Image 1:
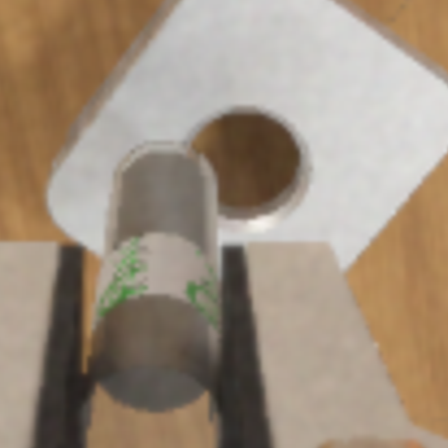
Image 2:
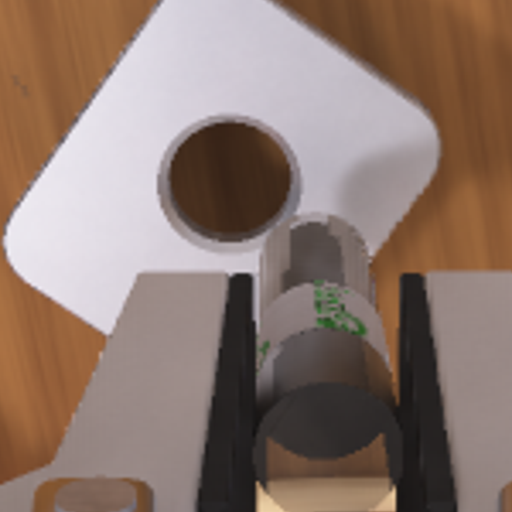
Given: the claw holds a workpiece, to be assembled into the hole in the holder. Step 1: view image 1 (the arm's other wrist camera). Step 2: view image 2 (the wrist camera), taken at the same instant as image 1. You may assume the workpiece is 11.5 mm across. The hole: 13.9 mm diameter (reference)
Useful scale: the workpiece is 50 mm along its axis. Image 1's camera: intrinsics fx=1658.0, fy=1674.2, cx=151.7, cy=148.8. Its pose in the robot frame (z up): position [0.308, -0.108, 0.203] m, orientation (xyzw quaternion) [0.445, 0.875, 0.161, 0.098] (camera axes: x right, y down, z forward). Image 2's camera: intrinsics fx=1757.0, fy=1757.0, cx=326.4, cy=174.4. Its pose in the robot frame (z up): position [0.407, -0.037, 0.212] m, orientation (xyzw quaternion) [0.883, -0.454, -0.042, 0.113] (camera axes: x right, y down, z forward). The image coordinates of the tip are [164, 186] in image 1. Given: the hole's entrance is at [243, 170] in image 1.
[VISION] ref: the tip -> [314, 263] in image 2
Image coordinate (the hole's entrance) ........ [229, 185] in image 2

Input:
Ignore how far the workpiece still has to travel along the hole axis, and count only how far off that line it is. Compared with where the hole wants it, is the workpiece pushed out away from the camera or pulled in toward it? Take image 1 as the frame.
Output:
Pulled in
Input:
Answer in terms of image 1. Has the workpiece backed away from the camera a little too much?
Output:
No
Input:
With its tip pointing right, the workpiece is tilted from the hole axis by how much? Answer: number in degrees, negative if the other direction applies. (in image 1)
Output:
0
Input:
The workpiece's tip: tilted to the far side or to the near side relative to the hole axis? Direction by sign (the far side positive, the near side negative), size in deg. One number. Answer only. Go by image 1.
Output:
0
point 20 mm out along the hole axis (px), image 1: [248, 242]
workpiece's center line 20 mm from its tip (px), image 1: [159, 267]
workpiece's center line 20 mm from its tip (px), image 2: [319, 326]
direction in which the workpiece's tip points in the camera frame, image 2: [-0.03, -0.24, 0.97]
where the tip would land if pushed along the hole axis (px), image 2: [311, 223]
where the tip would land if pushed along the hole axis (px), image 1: [166, 133]
